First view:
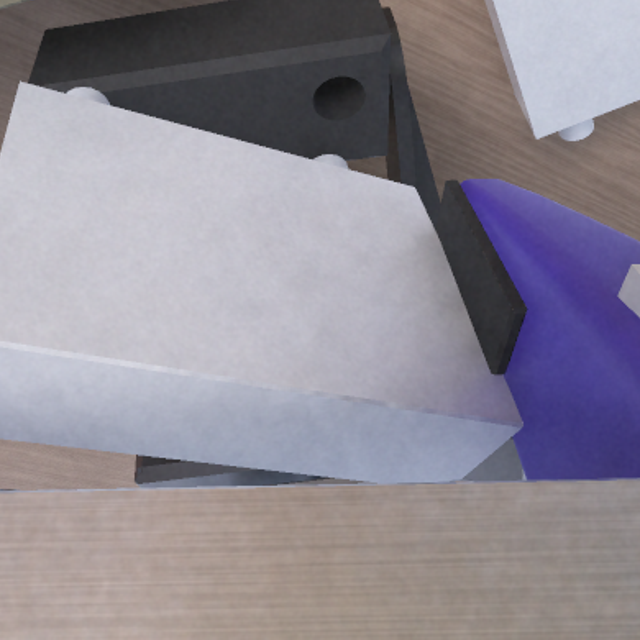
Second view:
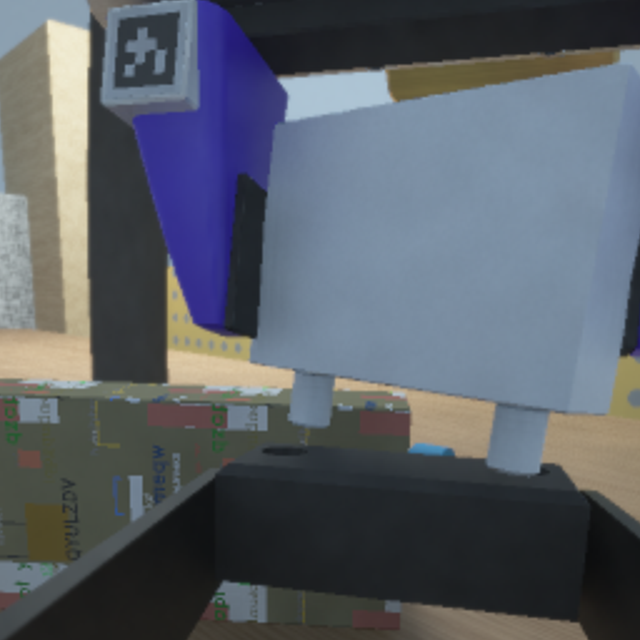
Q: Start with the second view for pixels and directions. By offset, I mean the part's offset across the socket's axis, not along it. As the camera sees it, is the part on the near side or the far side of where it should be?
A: the near side
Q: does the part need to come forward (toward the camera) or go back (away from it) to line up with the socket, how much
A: back, 2.7 mm
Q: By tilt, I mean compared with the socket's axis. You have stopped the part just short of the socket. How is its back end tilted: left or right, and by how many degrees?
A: Right, 4.7°
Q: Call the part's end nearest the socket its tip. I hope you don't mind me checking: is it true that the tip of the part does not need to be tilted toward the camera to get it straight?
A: Yes
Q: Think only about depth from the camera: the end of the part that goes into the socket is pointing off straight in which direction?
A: Toward the camera
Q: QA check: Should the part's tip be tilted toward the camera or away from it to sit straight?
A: The tip should be tilted 2.7° away from the camera.
